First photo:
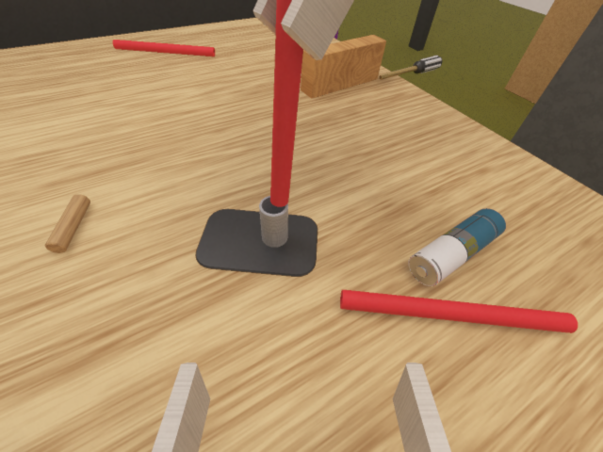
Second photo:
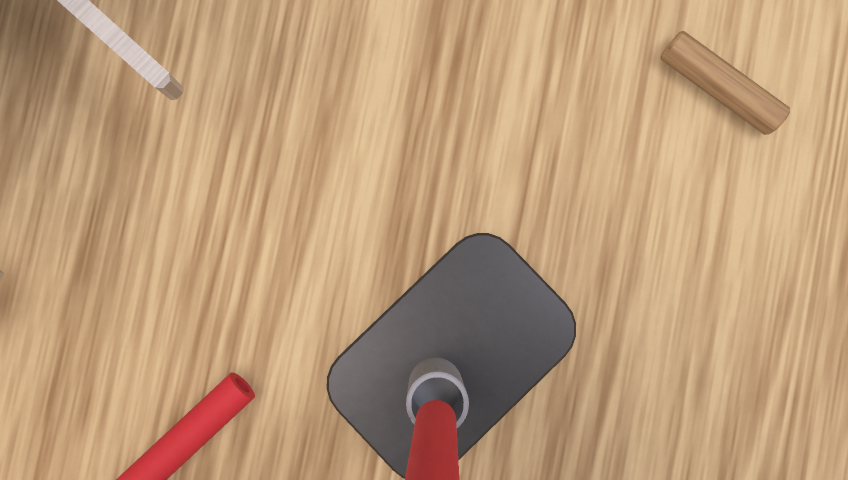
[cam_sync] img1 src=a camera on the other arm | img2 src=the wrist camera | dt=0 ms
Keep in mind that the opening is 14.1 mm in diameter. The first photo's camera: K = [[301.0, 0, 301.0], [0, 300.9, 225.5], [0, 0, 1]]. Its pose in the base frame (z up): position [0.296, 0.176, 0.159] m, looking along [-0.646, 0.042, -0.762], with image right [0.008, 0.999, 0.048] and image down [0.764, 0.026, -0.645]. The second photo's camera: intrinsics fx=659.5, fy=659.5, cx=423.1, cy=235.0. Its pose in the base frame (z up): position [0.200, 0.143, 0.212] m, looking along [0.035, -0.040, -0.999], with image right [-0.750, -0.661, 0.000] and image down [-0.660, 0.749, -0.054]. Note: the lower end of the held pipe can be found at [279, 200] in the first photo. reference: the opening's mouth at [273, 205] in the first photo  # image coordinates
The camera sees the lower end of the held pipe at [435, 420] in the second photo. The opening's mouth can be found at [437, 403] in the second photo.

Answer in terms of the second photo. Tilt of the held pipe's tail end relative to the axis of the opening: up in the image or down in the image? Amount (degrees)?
down, 2 degrees

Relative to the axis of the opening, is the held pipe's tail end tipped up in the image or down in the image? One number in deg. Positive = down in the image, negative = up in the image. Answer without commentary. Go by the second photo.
2

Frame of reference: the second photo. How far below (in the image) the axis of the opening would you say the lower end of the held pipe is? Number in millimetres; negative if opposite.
3.9

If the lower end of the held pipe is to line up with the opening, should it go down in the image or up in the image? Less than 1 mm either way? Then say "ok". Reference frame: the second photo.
up

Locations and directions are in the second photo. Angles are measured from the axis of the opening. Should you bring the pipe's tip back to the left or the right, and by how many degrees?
The left, 2°

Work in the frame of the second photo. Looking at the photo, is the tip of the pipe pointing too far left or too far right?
It's pointing too far right.

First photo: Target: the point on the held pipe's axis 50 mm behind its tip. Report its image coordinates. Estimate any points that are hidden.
[284, 122]

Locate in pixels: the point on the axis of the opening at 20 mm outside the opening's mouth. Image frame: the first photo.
[272, 178]

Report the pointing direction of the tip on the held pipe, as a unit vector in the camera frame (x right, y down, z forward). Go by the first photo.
[-0.10, 0.64, 0.76]

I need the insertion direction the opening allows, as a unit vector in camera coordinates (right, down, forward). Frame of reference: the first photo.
[-0.05, 0.65, 0.76]

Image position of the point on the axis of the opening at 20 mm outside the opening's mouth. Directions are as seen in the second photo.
[439, 420]

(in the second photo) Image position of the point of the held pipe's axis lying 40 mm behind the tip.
[432, 472]

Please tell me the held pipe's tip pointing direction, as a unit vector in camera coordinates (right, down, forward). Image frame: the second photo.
[0.04, 0.01, 1.00]

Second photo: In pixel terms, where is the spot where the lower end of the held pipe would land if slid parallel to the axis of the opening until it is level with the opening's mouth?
[435, 418]

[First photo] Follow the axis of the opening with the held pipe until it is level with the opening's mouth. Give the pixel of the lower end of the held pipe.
[279, 202]
